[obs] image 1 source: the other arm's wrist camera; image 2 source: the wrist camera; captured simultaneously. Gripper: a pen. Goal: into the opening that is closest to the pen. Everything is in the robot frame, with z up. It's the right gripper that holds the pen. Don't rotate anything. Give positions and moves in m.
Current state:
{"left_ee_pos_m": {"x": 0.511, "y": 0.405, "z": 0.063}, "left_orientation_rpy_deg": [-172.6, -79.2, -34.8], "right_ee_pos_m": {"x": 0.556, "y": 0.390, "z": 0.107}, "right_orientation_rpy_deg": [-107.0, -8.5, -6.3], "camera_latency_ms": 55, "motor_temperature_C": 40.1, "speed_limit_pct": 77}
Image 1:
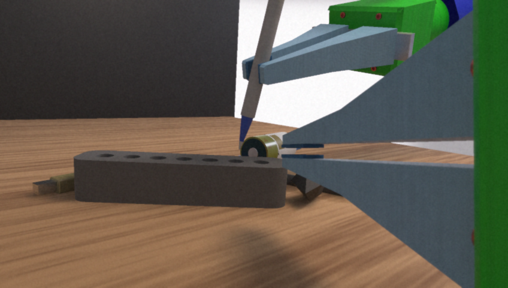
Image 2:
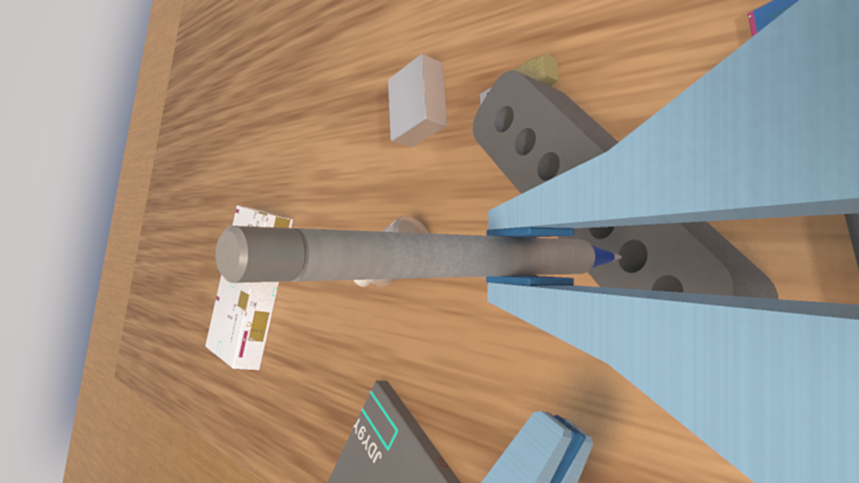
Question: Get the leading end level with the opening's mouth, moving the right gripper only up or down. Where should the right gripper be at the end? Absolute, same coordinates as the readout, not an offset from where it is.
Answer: {"x": 0.556, "y": 0.390, "z": 0.098}
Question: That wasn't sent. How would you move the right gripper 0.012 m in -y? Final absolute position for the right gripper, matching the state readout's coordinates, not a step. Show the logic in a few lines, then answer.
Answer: Now at {"x": 0.556, "y": 0.390, "z": 0.107}
Move by {"x": 0.000, "y": -0.012, "z": 0.000}
x: 0.556 + 0.000 = 0.556
y: 0.390 - 0.012 = 0.378
z: 0.107 + 0.000 = 0.107
=> {"x": 0.556, "y": 0.378, "z": 0.107}
